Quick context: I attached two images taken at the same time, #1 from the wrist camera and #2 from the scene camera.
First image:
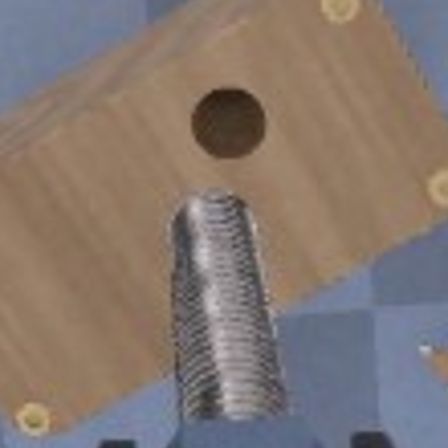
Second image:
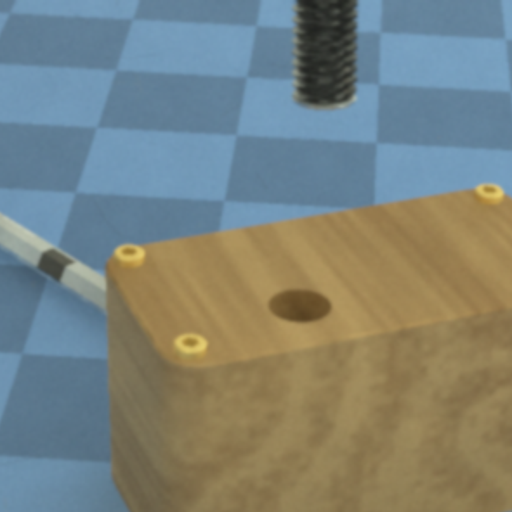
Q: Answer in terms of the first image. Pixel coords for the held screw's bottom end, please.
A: (212, 227)
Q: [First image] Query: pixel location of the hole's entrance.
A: (229, 123)
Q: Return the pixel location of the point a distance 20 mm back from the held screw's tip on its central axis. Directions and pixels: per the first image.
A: (221, 305)
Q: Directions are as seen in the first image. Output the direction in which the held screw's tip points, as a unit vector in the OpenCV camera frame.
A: [-0.06, -0.41, 0.91]
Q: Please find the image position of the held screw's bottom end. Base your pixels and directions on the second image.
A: (324, 101)
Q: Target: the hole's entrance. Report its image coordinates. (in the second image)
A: (299, 305)
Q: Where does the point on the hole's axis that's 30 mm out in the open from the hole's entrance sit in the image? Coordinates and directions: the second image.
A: (306, 165)
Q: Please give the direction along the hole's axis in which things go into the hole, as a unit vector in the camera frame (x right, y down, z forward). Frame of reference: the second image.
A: [-0.03, 0.80, 0.60]
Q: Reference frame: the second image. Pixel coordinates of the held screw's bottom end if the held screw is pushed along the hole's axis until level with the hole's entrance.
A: (314, 298)
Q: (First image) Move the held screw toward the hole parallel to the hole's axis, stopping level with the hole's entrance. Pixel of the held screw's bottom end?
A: (214, 143)
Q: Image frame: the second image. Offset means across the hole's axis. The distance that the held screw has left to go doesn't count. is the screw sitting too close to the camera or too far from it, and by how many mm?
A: too far from the camera, 3 mm
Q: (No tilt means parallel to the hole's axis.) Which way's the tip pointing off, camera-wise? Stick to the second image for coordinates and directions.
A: Toward the camera.
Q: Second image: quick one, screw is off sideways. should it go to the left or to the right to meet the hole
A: to the left
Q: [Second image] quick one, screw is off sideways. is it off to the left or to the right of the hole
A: to the right
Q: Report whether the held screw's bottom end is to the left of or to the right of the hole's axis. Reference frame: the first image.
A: left
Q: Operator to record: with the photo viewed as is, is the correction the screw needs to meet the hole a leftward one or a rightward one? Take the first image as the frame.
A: Rightward
